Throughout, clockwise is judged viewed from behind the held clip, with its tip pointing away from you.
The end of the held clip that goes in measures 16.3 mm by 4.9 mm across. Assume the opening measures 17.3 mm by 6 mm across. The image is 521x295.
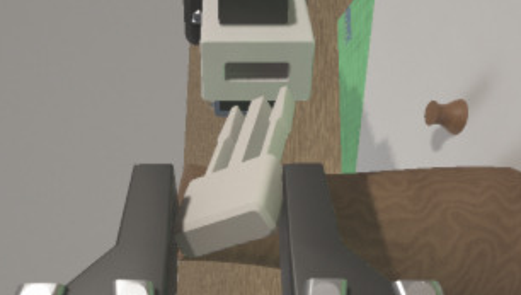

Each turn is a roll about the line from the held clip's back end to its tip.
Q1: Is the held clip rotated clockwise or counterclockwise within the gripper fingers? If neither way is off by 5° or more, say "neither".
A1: counterclockwise

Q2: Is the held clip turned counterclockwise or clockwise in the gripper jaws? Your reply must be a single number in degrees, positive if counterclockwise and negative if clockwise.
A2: +30

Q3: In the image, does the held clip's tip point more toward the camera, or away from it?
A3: away
